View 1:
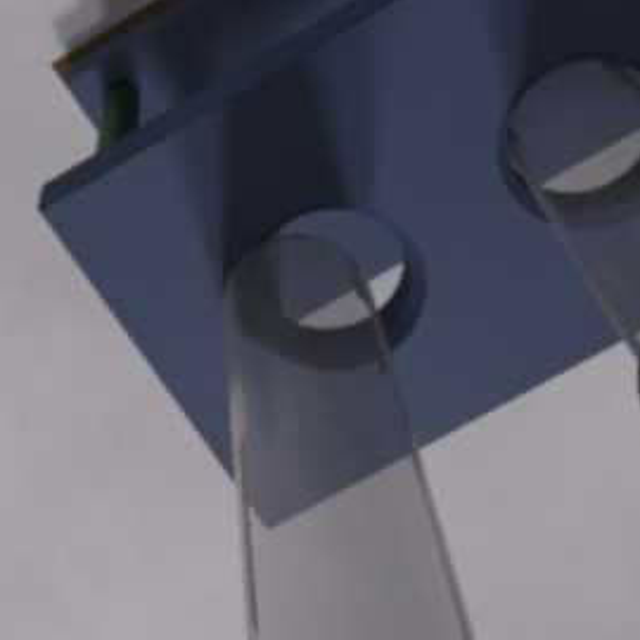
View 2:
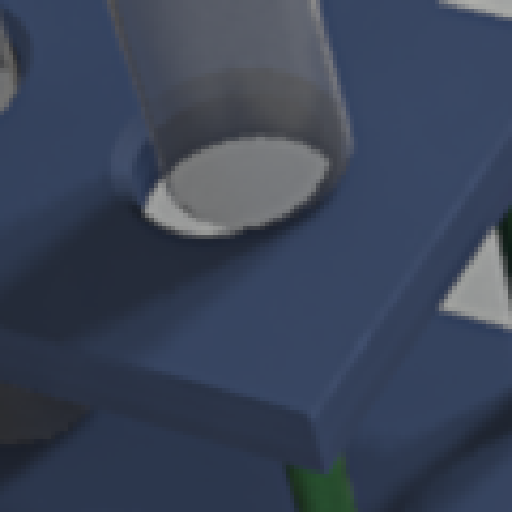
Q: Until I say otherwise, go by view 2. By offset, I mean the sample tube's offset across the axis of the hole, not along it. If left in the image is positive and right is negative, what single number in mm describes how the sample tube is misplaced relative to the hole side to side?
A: -2.3 mm

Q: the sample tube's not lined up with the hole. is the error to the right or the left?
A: to the right

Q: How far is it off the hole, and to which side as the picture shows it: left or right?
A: 2.3 mm to the right

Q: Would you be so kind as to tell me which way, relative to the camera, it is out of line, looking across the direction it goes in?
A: Toward the camera

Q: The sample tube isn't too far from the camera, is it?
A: No, it isn't.

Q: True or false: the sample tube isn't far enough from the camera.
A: True
